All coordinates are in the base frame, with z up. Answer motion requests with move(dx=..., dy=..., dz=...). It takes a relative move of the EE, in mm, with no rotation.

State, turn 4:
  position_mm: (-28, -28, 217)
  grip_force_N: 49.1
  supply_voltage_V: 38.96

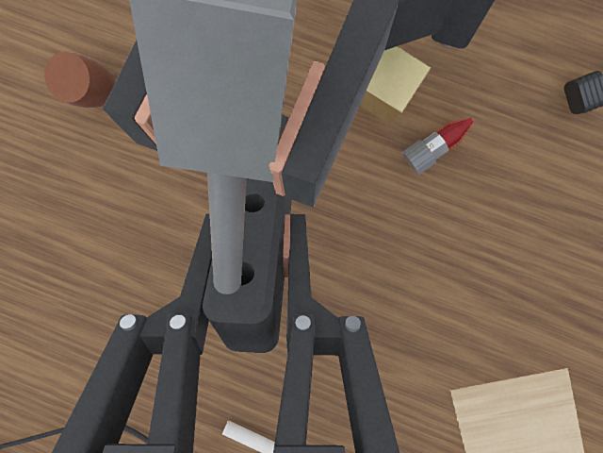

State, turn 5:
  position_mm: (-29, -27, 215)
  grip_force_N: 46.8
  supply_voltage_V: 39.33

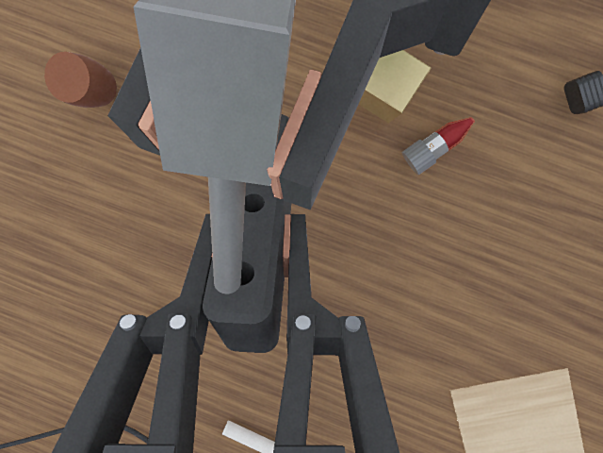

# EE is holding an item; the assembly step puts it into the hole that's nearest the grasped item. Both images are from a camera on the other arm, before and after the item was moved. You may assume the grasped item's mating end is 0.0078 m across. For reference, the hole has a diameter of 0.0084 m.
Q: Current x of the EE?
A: -29
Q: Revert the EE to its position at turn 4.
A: move(dx=1, dy=-1, dz=2)
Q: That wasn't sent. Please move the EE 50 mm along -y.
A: move(dx=0, dy=-50, dz=0)
